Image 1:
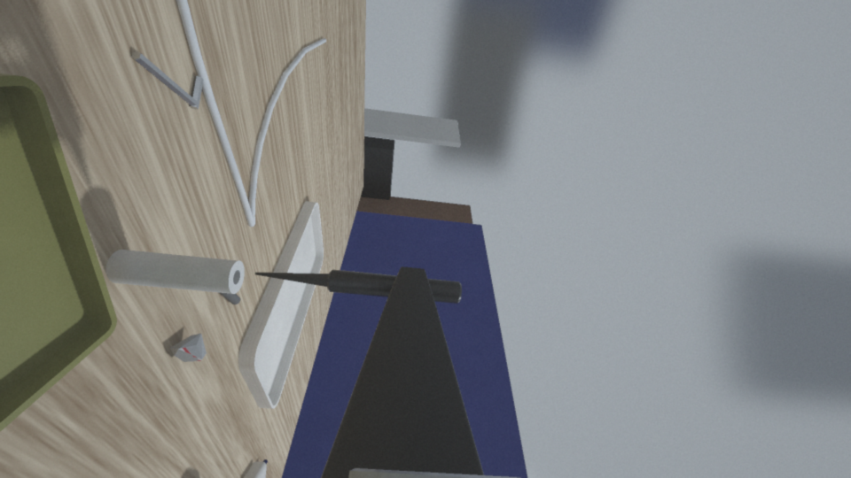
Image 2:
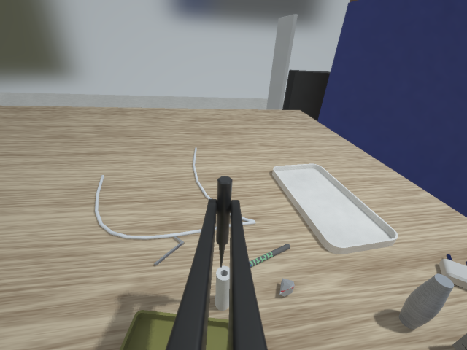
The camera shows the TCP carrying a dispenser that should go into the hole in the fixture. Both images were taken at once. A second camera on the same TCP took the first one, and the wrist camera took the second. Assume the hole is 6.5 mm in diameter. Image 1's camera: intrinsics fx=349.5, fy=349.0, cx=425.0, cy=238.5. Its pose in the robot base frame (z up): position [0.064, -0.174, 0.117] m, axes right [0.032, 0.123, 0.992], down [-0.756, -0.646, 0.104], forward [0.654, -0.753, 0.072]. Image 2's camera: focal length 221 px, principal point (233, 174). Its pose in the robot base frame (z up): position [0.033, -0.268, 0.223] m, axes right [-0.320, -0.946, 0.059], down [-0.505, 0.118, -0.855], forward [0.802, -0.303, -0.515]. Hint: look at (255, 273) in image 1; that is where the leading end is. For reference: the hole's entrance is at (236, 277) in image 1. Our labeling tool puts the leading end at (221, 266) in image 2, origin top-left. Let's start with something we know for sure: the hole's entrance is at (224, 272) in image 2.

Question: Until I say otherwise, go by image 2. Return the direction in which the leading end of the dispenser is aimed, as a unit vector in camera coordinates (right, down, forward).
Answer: [-0.06, 0.86, 0.51]

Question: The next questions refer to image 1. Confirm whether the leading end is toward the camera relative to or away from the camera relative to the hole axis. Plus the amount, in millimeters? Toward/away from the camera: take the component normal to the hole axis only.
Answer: toward, 2.0 mm

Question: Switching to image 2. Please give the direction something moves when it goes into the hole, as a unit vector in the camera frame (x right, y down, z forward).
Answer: [-0.06, 0.86, 0.51]

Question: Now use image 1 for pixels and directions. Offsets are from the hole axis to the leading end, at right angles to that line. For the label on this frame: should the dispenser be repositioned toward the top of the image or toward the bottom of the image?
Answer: Bottom

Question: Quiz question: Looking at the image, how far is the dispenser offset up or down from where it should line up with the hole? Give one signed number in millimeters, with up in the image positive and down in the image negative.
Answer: +2.3 mm

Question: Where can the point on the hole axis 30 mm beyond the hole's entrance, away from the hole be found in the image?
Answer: (307, 283)

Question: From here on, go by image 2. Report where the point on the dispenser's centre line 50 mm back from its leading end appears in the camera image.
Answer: (223, 224)

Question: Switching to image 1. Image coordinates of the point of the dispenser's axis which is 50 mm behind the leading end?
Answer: (371, 284)

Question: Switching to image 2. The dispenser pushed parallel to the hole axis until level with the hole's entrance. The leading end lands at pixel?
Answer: (220, 272)

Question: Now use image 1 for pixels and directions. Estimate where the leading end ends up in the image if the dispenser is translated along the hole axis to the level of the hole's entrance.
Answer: (235, 271)
